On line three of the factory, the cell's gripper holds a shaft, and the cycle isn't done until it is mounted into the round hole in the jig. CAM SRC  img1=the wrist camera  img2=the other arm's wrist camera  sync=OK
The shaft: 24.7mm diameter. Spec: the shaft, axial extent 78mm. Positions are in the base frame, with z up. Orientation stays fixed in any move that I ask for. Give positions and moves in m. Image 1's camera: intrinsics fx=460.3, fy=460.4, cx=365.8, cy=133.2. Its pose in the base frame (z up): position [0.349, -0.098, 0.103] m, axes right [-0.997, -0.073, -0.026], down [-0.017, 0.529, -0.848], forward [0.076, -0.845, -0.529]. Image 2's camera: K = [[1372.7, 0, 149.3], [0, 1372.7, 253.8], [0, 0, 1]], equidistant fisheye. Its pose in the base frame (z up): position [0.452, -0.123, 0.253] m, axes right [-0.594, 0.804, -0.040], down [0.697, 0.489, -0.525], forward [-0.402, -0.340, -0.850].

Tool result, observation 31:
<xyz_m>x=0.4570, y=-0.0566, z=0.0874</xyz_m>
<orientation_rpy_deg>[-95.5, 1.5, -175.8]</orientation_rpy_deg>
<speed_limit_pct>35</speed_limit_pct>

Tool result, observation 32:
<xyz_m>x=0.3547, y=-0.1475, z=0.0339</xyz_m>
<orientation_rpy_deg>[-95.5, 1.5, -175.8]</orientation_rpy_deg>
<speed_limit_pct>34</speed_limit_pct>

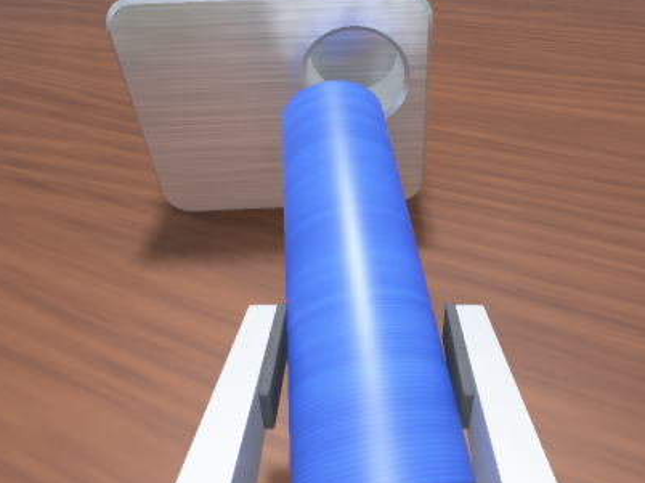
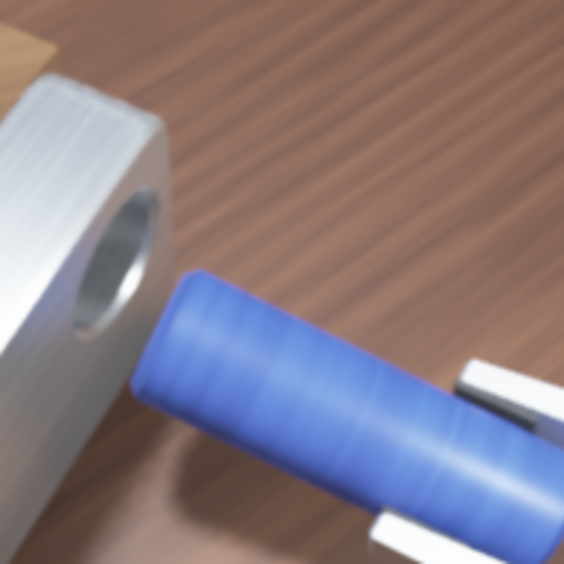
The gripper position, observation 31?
x=0.4570, y=-0.0566, z=0.0874
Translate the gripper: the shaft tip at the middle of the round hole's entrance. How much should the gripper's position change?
x=-0.0046, y=-0.0116, z=0.0040
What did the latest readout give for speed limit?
34%
